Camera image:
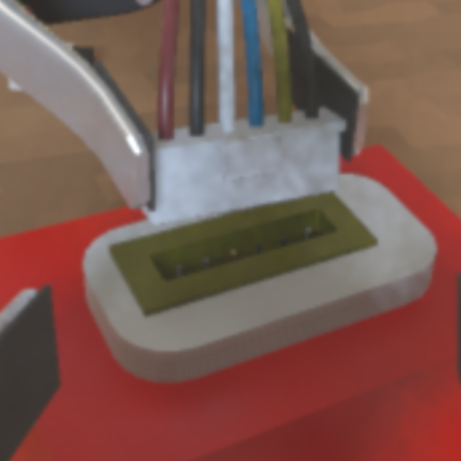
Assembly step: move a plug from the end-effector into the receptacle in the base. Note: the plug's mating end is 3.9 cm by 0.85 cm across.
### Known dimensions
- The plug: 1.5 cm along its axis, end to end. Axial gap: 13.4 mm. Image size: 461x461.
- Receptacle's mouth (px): [246, 242]
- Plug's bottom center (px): [243, 199]
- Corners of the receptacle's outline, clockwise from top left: [148, 255], [318, 208], [339, 230], [164, 282]
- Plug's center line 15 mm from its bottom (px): [241, 127]
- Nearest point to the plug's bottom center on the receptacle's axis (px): [248, 190]
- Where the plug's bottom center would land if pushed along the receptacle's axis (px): [241, 251]

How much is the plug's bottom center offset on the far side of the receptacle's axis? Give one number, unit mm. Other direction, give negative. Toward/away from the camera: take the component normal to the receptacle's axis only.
-3.0

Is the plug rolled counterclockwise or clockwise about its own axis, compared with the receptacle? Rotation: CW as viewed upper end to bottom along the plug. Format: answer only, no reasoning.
Clockwise

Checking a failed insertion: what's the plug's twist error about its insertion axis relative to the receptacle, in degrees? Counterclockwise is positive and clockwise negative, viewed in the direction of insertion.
-3°

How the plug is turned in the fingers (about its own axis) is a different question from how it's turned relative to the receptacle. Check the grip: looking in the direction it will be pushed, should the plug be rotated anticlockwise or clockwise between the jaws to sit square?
It should be rotated anticlockwise between the jaws.

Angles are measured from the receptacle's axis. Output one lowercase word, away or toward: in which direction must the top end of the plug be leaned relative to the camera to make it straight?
toward

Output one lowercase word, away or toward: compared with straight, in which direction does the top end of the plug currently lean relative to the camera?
away

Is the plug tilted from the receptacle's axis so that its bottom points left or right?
Right

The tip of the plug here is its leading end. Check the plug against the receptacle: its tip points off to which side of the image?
Right
